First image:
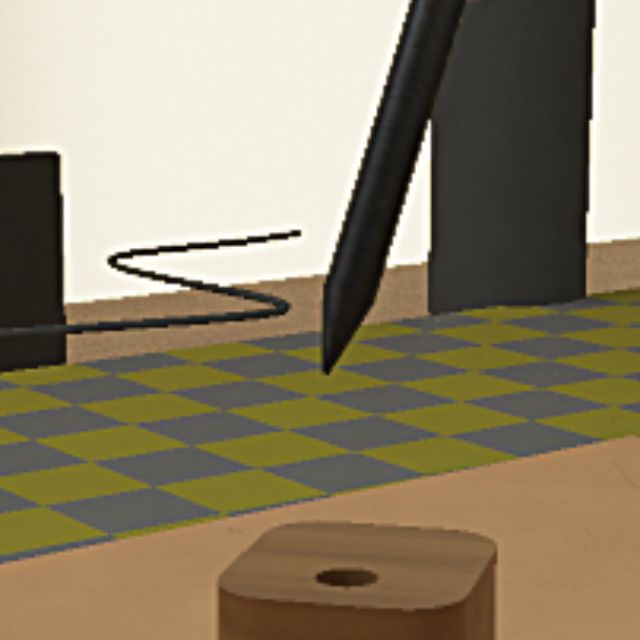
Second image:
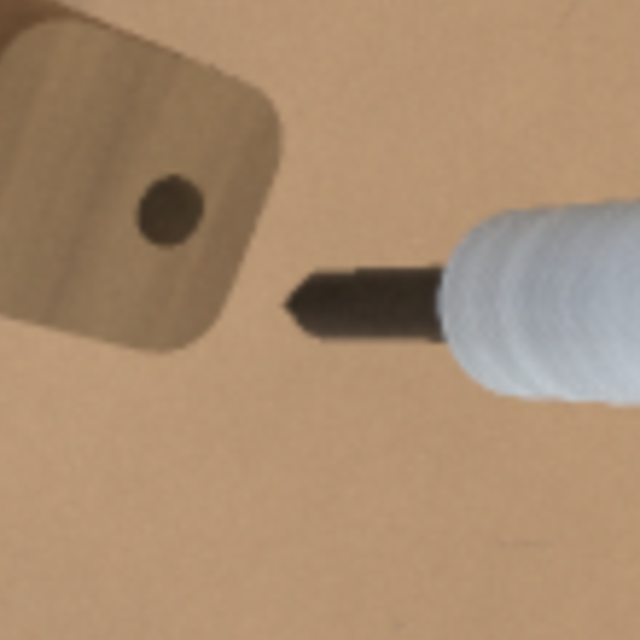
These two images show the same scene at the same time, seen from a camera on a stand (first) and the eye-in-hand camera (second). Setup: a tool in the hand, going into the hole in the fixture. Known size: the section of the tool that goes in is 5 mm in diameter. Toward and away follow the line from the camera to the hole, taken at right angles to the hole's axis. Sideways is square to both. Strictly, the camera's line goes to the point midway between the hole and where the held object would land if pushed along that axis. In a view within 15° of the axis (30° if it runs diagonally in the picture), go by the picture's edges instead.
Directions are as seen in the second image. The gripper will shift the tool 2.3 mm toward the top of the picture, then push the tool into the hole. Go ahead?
No. Tilt the tool's rear end 10° toward the bottom of the picture and 18° further from the camera, pivoting on its tip. Then make that move, and slide it straight in.
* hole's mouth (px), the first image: (346, 577)
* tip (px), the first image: (324, 373)
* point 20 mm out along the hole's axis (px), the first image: (347, 370)
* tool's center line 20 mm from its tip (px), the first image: (387, 168)
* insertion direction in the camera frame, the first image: [0.00, 0.98, 0.21]
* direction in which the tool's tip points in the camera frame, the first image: [-0.29, 0.96, 0.00]
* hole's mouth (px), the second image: (170, 211)
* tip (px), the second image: (286, 305)
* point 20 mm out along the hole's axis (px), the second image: (306, 281)
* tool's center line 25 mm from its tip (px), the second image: (426, 304)
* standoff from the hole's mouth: 19.5 mm
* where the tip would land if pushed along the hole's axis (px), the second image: (156, 235)
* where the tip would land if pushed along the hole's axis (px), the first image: (324, 574)
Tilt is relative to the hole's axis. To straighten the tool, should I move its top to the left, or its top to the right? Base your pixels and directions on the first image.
Top to the left
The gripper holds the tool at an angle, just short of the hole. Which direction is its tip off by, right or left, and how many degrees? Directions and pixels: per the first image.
Left, 17 degrees
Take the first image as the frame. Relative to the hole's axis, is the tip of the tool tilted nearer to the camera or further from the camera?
nearer
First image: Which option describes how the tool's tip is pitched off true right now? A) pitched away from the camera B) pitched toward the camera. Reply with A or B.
B
